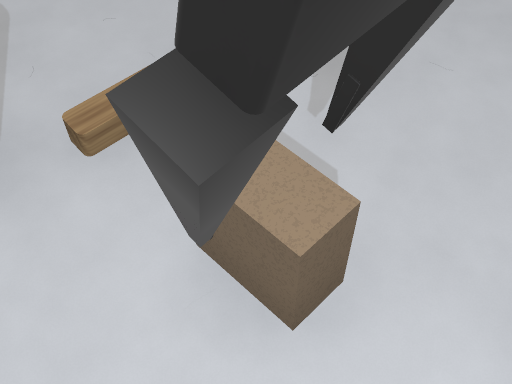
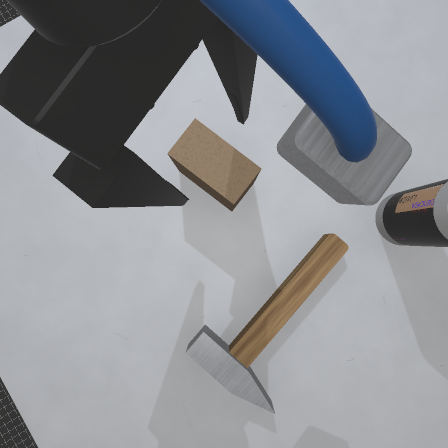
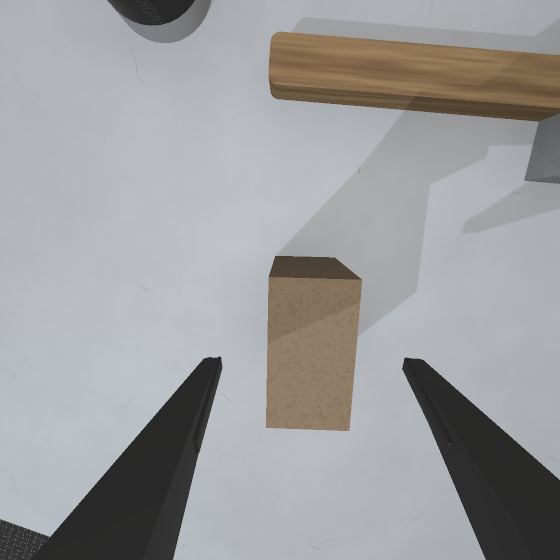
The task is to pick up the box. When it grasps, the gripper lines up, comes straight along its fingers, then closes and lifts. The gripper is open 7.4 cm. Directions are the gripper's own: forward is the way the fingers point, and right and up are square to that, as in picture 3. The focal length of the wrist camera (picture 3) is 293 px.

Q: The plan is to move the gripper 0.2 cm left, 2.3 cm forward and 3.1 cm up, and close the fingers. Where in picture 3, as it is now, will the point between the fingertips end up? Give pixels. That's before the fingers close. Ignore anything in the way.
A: (306, 271)

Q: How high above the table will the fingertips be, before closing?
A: 5.6 cm

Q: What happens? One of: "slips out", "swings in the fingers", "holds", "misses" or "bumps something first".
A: holds

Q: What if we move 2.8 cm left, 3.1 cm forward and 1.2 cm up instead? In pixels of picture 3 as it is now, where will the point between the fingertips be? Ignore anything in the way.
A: (250, 299)

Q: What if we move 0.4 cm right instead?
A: (321, 362)

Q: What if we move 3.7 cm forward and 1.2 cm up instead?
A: (307, 291)

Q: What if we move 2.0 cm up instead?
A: (313, 322)
